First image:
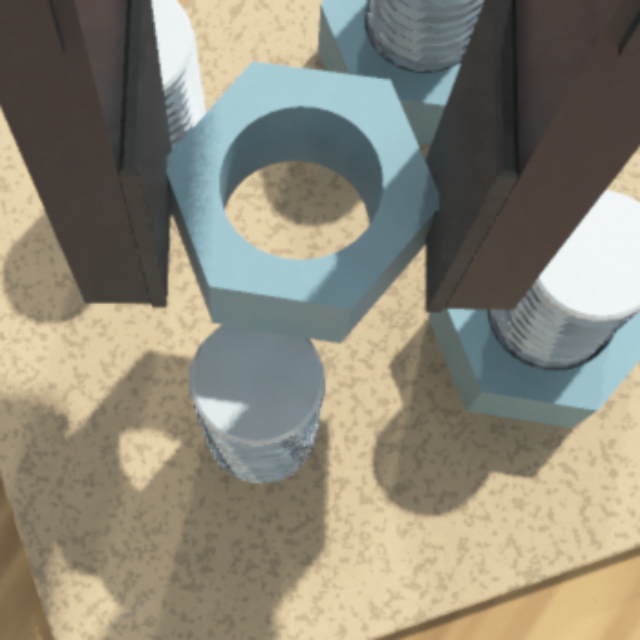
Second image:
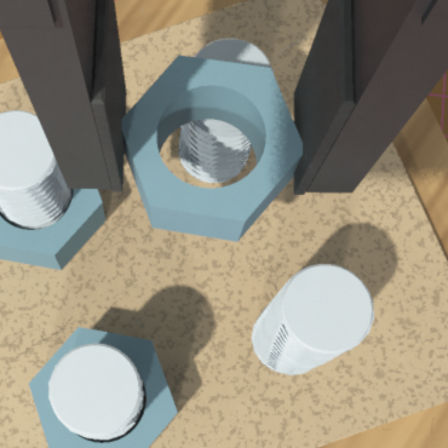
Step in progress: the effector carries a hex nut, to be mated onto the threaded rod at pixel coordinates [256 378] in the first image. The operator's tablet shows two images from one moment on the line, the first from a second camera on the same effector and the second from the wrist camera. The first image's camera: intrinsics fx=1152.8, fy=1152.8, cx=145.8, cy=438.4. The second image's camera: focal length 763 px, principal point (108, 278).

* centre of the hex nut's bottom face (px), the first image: (294, 229)
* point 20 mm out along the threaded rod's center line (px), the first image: (251, 316)
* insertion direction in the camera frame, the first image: [0.11, 0.16, 0.98]
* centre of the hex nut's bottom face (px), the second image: (207, 165)
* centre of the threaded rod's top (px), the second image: (230, 75)
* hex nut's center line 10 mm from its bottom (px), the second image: (210, 136)
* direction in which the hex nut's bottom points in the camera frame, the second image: [0.08, 0.19, 0.98]
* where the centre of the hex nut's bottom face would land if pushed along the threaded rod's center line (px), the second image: (206, 166)
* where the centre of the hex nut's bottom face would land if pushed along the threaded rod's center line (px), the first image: (294, 232)

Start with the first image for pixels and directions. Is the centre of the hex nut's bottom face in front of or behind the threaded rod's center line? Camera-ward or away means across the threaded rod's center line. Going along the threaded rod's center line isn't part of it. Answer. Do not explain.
behind

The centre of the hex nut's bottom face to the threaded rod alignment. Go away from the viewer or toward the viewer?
toward

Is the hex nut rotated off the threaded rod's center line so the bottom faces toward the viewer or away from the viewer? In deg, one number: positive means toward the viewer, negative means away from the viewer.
1.6

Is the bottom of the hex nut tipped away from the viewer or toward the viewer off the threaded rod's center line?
toward

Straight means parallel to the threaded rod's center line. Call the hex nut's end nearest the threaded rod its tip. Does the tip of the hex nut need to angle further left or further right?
Further right

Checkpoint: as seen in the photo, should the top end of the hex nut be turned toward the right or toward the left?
left

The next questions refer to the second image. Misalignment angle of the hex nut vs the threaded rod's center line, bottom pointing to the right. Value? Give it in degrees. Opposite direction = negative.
1.4

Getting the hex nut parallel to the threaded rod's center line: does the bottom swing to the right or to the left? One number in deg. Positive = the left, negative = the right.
1.4

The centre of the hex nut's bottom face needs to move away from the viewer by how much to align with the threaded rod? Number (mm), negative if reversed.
13.5

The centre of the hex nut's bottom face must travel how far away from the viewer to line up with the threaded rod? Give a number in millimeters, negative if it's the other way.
13.5
